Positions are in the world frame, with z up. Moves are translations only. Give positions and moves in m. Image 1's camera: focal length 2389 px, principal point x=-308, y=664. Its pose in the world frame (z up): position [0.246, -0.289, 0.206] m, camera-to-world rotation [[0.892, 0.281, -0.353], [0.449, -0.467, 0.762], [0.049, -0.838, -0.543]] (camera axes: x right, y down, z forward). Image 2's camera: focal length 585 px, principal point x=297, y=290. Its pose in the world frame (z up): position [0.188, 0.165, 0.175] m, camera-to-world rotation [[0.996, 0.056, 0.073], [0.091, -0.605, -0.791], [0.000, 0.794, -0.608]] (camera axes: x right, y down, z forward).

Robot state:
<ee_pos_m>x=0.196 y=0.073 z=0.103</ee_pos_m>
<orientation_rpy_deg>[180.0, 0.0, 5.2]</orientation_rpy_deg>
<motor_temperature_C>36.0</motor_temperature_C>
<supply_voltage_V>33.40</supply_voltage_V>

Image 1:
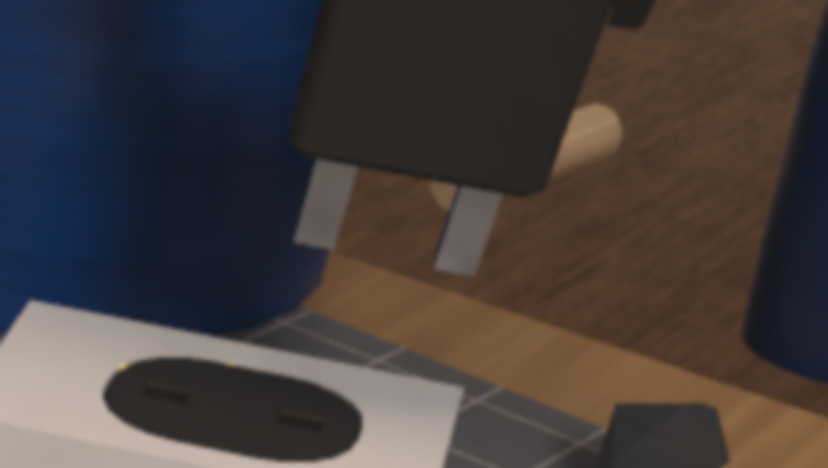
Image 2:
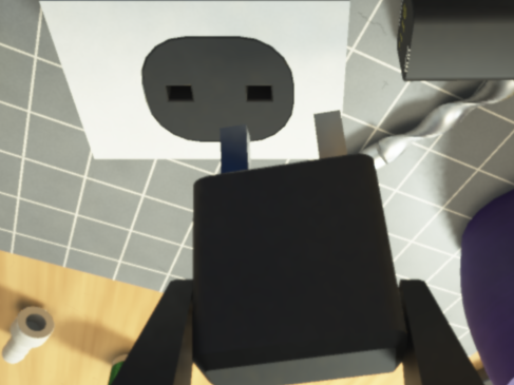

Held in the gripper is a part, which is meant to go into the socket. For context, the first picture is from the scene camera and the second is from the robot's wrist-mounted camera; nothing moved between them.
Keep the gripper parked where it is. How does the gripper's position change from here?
x=0.000 y=0.000 z=0.000
